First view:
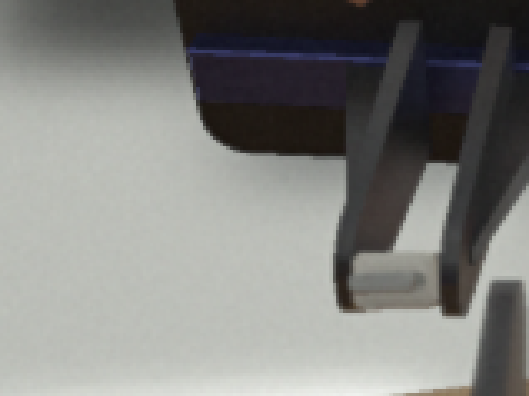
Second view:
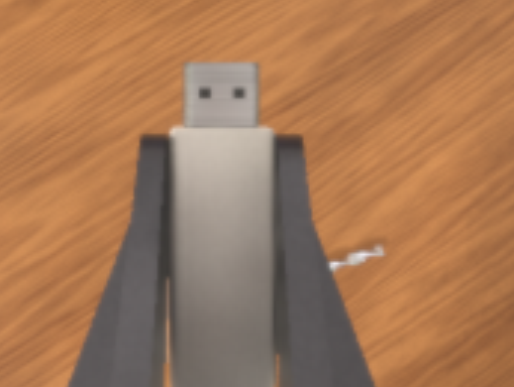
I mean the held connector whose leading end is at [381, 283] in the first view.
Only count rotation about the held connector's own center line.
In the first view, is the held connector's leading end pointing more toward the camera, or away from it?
Toward
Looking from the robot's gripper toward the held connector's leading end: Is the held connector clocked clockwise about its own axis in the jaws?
Yes
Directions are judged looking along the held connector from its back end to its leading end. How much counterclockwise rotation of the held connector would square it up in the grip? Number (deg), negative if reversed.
4
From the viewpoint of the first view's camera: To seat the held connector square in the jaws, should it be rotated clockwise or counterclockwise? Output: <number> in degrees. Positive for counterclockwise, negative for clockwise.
-4
